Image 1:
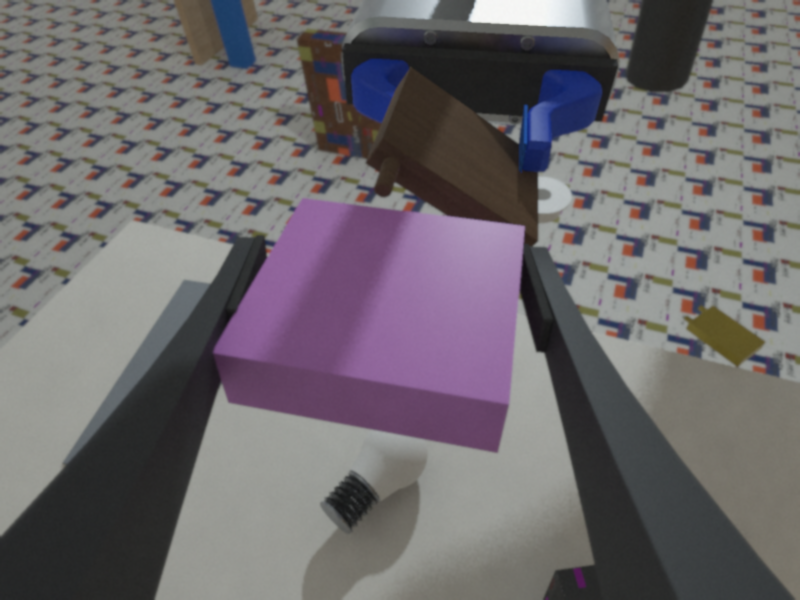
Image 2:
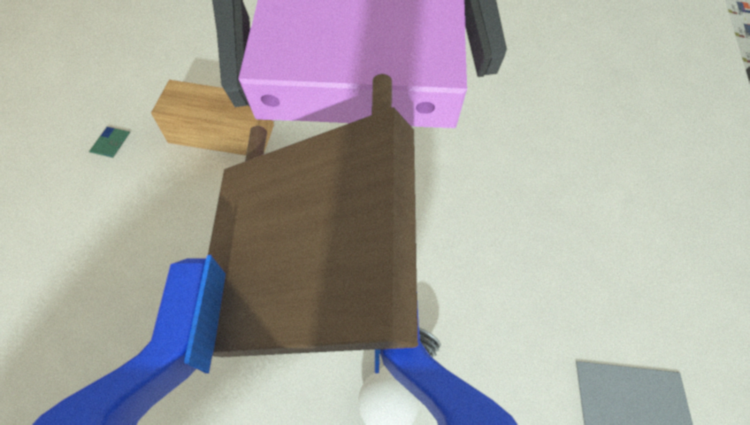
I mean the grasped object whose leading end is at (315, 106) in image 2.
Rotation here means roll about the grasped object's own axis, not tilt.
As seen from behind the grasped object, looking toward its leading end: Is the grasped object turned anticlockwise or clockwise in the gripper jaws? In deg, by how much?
32 degrees anticlockwise
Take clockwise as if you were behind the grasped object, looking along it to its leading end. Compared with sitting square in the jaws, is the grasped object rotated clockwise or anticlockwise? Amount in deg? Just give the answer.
32 degrees anticlockwise
